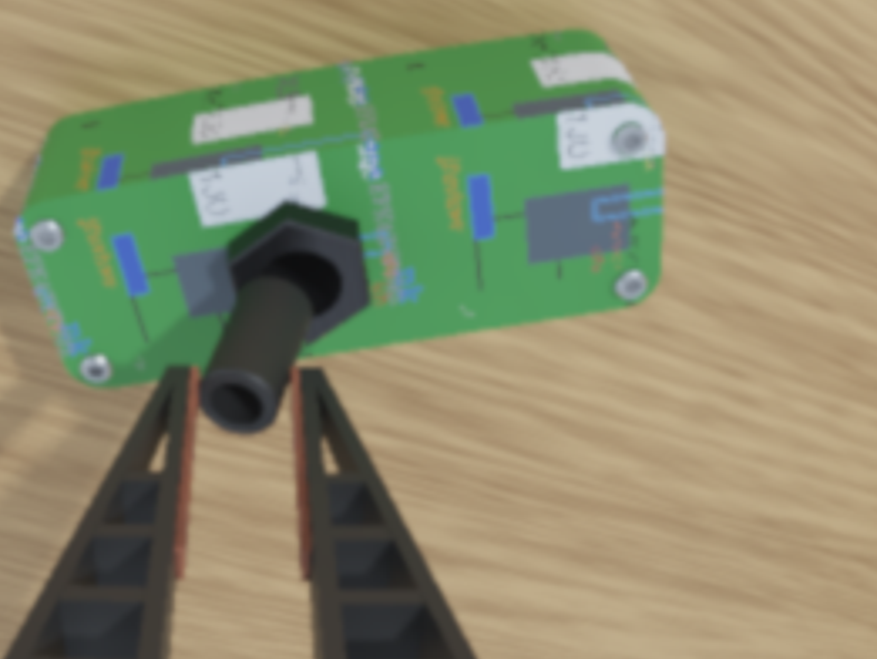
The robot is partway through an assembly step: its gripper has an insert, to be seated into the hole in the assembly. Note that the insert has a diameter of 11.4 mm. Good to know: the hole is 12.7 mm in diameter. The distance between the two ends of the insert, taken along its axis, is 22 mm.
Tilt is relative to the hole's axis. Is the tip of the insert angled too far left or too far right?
Too far right

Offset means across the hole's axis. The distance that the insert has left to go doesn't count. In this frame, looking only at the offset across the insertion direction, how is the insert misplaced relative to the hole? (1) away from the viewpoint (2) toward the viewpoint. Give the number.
1

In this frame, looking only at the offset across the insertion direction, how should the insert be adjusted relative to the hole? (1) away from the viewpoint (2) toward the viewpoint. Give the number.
2

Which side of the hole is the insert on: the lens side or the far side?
the far side

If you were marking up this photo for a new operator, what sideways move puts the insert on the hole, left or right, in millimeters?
Right, 4 mm
